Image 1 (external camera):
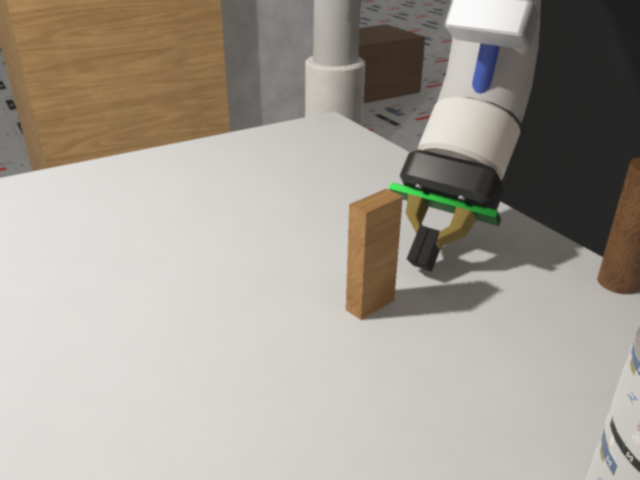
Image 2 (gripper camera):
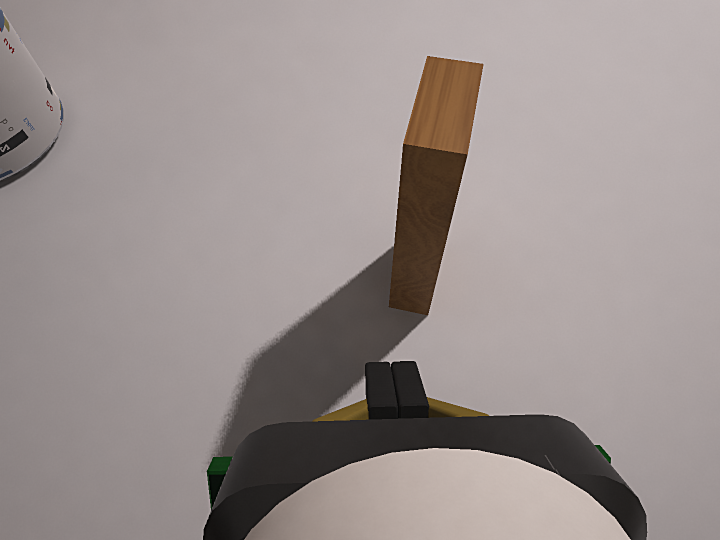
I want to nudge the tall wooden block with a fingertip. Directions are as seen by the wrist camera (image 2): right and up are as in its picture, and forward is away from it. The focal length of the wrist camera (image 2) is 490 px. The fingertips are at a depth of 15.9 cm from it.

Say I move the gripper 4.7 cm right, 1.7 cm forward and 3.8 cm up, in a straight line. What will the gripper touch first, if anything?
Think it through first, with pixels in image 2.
Path of the gripper's tip: (391, 389) to (519, 271)
Height above the table: 1.1 cm to 1.7 cm
Nothing is in the way.
Answer: Nothing

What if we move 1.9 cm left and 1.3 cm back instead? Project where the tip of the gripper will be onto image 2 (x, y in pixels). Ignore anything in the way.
(330, 399)

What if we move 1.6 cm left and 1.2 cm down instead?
(341, 426)

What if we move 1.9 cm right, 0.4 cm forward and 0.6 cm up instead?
(447, 366)

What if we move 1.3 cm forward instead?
(388, 380)
